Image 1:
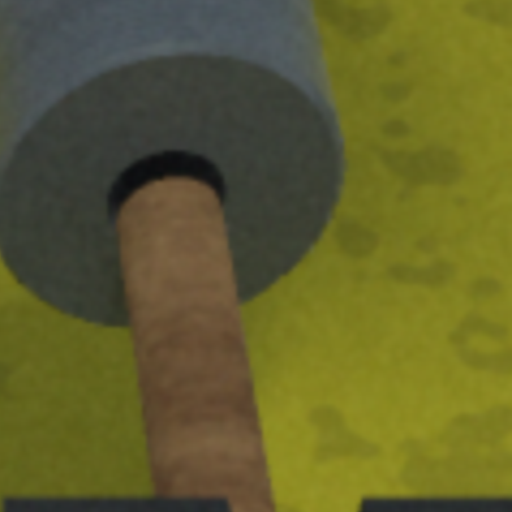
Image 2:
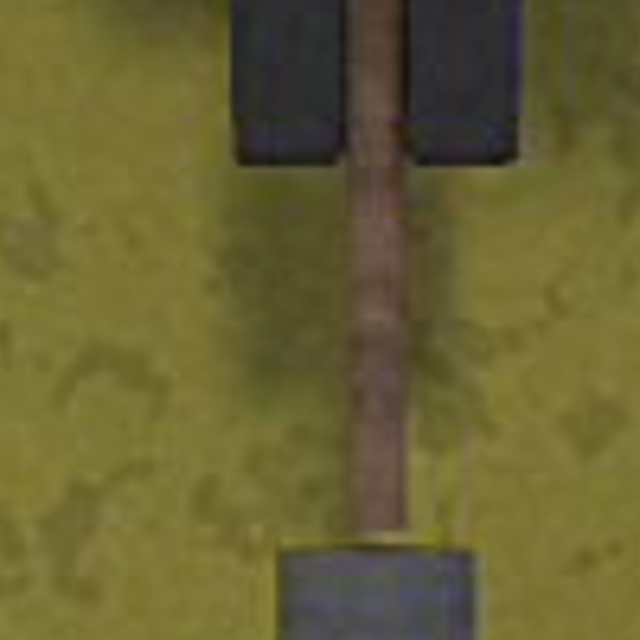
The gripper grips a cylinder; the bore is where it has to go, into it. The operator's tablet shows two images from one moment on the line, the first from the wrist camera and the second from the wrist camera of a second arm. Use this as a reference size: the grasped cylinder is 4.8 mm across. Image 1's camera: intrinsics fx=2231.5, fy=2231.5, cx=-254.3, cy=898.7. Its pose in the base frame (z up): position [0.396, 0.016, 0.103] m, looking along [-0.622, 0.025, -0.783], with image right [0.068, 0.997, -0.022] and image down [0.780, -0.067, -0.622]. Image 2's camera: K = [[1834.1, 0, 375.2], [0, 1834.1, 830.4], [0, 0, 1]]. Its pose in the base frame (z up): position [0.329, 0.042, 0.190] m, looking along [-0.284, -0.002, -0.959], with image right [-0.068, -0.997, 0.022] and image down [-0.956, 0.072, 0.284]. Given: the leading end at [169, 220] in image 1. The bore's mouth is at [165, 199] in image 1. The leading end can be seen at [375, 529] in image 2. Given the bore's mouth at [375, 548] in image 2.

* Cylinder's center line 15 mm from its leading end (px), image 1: [206, 457]
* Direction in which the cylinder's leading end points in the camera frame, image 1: [0.00, -0.83, 0.55]
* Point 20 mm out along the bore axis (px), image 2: [375, 290]
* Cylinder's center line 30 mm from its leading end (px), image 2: [375, 135]
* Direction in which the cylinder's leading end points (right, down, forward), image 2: [0.00, 0.98, 0.20]
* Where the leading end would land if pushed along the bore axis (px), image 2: [375, 548]
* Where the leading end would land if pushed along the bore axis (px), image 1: [165, 199]
